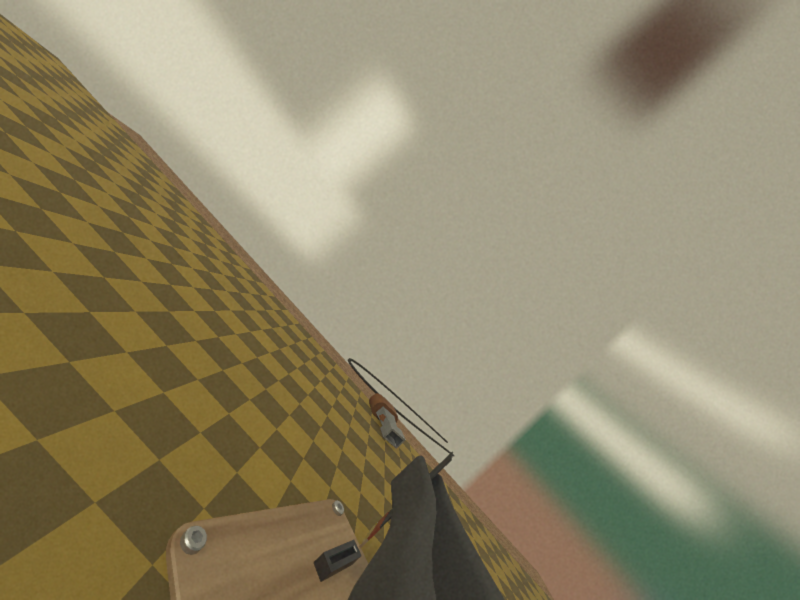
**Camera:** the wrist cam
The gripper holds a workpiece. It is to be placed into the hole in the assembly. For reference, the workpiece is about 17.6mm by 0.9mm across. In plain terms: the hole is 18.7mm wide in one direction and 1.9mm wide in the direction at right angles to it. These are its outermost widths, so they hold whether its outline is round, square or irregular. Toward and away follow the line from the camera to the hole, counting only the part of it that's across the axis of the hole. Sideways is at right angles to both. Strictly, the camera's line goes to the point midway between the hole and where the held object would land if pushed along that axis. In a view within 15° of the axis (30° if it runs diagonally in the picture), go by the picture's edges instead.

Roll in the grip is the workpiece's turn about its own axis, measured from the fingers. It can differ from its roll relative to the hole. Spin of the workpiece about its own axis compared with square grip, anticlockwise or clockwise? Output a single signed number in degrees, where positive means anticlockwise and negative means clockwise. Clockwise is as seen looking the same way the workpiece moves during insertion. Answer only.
-23

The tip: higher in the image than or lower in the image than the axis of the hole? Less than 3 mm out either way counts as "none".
none

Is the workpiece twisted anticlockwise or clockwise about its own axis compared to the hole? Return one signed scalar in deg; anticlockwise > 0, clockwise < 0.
14

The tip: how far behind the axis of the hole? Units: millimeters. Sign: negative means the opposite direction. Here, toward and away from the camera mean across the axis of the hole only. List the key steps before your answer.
Tip at (366, 536), hole at (343, 554)
Gap along the axis ≈ 9.9 mm
Pushed straight in, it lands at (348, 554)
Its miss has a component of 3.5 px away from the viewer
Scale that way ≈ 1.5 px/mm
Offset = 3.5 / 1.5 = 2.3 mm
So: 2.3

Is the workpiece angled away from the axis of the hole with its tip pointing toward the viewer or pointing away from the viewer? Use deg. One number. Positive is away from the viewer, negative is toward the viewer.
0
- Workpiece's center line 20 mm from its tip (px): (404, 500)
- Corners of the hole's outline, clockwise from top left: (329, 557), (354, 546), (356, 551), (332, 563)
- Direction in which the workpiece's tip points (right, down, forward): [-0.74, 0.67, -0.05]
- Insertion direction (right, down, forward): [-0.74, 0.67, -0.05]
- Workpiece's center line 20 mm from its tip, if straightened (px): (404, 500)
